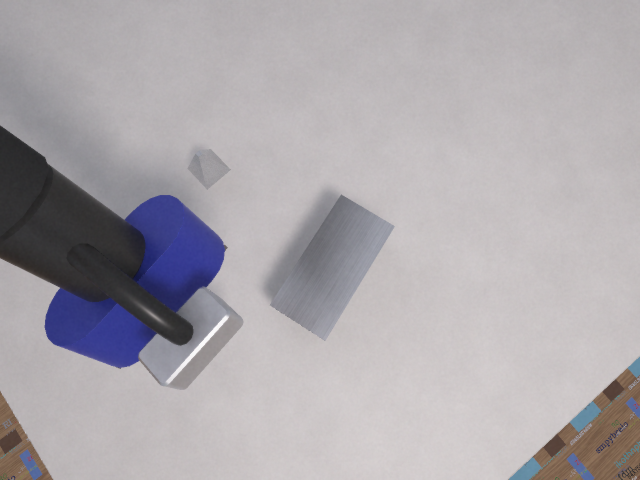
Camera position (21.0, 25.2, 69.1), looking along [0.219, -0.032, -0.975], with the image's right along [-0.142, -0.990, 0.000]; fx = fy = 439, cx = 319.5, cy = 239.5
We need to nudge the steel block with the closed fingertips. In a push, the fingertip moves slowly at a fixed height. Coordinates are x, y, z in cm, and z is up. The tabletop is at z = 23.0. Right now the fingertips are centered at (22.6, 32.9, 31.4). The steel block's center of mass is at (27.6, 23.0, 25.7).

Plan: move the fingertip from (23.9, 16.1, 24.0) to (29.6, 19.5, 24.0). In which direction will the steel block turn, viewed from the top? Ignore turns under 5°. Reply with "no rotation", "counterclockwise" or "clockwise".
counterclockwise
